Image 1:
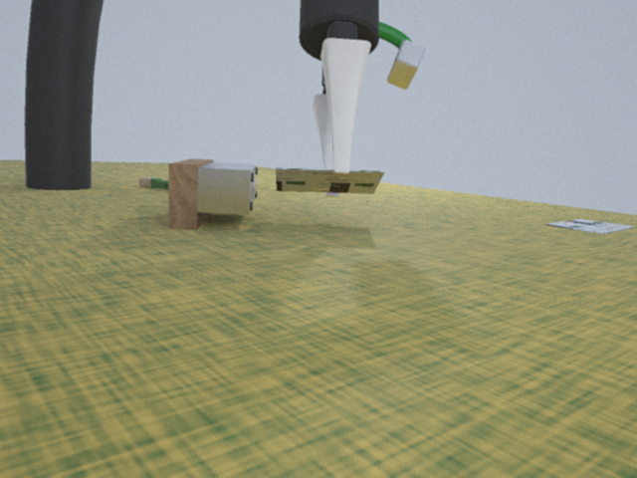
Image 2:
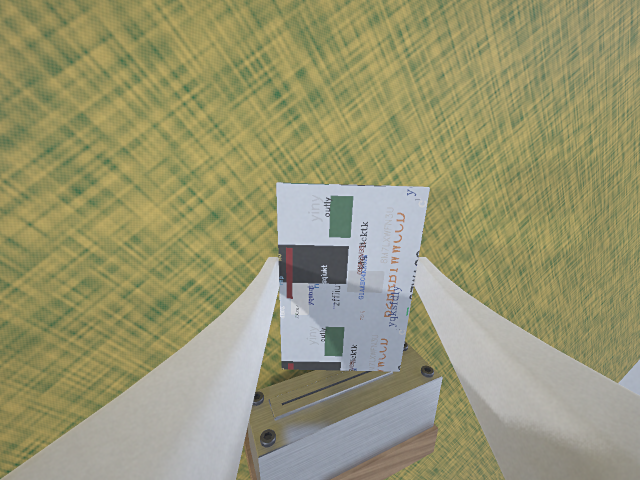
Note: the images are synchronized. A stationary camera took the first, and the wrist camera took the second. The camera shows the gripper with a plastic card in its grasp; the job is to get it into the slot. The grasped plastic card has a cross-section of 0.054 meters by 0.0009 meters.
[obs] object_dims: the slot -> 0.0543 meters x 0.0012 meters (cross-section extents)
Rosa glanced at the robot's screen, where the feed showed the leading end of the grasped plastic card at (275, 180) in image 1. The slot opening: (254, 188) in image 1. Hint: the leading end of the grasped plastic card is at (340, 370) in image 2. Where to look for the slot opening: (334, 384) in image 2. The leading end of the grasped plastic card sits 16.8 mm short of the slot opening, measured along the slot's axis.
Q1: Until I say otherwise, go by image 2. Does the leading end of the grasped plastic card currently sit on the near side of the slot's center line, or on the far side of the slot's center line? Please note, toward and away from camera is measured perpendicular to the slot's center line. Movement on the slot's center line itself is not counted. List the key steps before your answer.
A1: Image 2: tip at (340, 370), slot at (334, 384)
Image 1: tip at (275, 180), slot at (254, 188)
Let g be the gap along the axis, d the offset away from image 2's camera, and s the offset to the right in image 2
s ≈ 3.0 mm
In image 2 it looks 6.0 mm out along the axis: 0.67 g + 0.74 d - 0.01 s = 6.0
In image 1 it looks 16.8 mm out along the axis: 1.0 g - 0.01 d - 0.03 s = 16.8
Solving: g = 16.8 mm, d = -7.1 mm
Answer: Near side
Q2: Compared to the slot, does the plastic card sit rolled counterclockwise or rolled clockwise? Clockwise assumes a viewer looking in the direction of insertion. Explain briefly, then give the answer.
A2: Across its tip, its midline runs from (284, 369) to (396, 371)
Matched to the slot, that would run from (287, 388) to (387, 354)
So it's rolled about 24° clockwise
Answer: Clockwise
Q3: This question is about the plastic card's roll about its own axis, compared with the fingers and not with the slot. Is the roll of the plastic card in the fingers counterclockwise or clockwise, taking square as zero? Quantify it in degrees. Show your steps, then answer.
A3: Across its tip, its midline runs from (284, 369) to (396, 371)
Square in the fingers, that would run from (284, 369) to (396, 371)
So it's rolled about 0°
Answer: 0°
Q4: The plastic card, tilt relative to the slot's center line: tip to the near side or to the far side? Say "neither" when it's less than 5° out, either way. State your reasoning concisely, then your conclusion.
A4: Tip at (340, 370)
50 mm back along its center line: (347, 274)
If it were straight, that would be at (343, 273)
The difference has a component of 0.6 px to the near side
At about 1.22 px/mm, that's 0.6 / 1.22 = 0.5 mm
Its rear end leans asin(0.5 / 50) = 1° that way, so its tip points to the far side
Answer: neither
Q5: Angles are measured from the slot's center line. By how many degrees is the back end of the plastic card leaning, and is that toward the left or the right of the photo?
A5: 2°, toward the right.
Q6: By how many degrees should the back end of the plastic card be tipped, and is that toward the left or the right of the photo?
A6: 2°, toward the left.
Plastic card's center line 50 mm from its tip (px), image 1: (336, 182)
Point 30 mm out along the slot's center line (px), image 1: (291, 190)
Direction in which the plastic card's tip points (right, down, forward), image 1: [-1.00, -0.02, -0.06]
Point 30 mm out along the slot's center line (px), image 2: (335, 336)
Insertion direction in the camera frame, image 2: [-0.01, 0.93, 0.36]
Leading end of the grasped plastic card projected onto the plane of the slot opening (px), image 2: (340, 397)
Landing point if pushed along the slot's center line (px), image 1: (255, 179)
